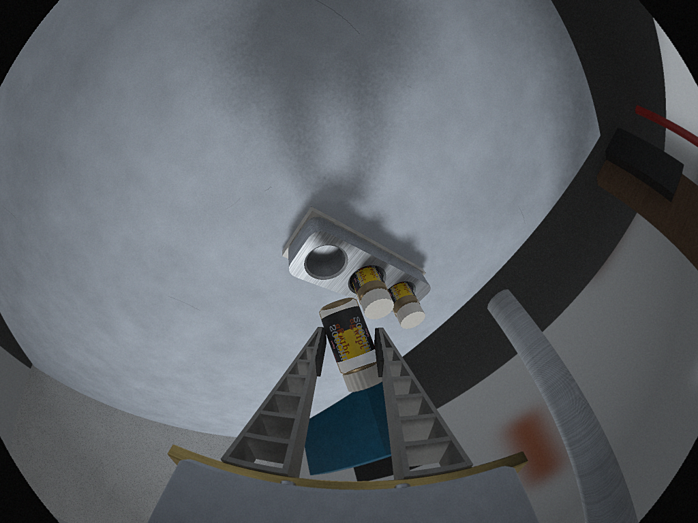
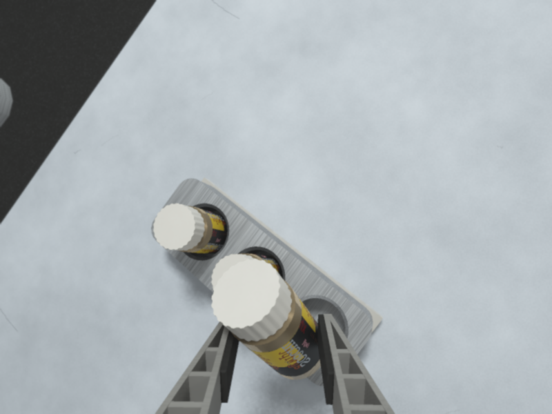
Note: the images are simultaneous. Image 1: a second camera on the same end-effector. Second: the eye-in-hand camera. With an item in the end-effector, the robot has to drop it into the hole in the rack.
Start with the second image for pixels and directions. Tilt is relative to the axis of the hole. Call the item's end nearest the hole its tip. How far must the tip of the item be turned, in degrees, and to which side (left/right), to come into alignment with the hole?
8.3 degrees, left
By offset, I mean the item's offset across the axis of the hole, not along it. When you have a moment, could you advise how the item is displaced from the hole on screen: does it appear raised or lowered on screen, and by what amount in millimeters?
Lowered, 2.0 mm
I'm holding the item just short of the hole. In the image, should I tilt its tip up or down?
Up
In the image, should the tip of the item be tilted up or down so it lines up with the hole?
up
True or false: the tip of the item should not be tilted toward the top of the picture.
False
